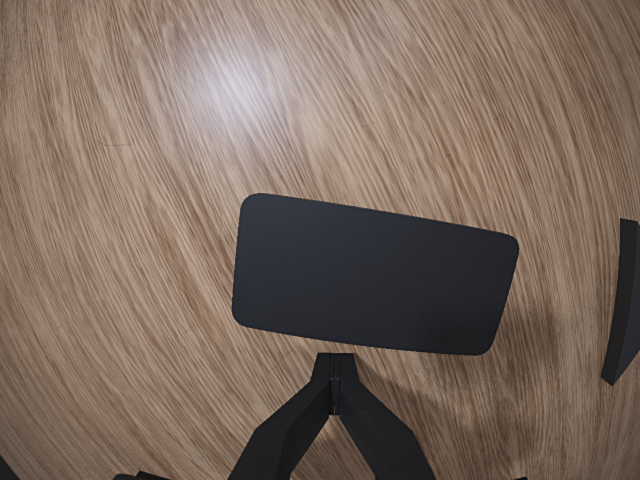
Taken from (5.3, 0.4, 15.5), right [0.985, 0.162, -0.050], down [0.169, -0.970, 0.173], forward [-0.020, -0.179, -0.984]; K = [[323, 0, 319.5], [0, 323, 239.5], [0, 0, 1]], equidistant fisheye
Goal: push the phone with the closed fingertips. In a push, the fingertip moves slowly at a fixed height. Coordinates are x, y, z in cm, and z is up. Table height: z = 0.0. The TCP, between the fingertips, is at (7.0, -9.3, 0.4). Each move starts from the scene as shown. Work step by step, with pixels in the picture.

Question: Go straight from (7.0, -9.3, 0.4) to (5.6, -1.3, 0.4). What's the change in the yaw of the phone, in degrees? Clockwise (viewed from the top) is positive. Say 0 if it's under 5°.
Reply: Center of mass: (379, 281)
Path: (335, 370) to (336, 220)
Looking along the push, its line passes 2.1 cm left of the center of mass.
Pushing on the left turns it clockwise.
Answer: 44

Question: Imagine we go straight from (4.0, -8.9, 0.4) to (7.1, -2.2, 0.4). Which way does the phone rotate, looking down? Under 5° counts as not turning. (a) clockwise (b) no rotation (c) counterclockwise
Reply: Center of mass: (379, 281)
Path: (282, 355) to (364, 244)
Looking along the push, its line passes 1.7 cm left of the center of mass.
Pushing on the left turns it clockwise.
Answer: a

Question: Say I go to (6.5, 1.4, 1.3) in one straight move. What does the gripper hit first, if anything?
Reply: Path of the gripper's tip: (335, 370) to (366, 166)
Height above the table: 0.4 cm to 1.3 cm
After 0.7 cm, a finger hits the phone at (355, 344).
Answer: The phone

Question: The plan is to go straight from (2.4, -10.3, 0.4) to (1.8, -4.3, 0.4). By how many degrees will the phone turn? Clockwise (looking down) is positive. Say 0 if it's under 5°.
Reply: Center of mass: (379, 281)
Path: (251, 370) to (250, 267)
Looking along the push, its line passes 6.4 cm left of the center of mass.
Pushing on the left turns it clockwise.
Answer: 25

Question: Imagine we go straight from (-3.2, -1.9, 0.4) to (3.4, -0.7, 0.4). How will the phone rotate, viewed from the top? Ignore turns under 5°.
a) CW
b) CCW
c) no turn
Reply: Center of mass: (379, 281)
Path: (167, 205) to (292, 202)
Looking along the push, its line passes 3.9 cm left of the center of mass.
Pushing on the left turns it clockwise.
Answer: a

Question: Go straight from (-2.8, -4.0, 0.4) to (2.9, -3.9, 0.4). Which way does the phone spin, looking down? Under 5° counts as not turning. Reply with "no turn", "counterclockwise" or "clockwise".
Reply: Center of mass: (379, 281)
Path: (170, 246) to (273, 264)
The line of the push goes through the center of mass.
That leaves almost no lever to turn it.
Answer: no turn

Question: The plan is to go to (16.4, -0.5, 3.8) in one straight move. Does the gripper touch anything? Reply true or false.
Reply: Path of the gripper's tip: (335, 370) to (571, 257)
Height above the table: 0.4 cm to 3.8 cm
After 1.2 cm, a finger hits the phone at (372, 346).
Answer: true

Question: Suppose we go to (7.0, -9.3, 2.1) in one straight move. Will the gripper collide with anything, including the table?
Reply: Path of the gripper's tip: (335, 370) to (334, 389)
Height above the table: 0.4 cm to 2.1 cm
Nothing is in the way.
Answer: No.
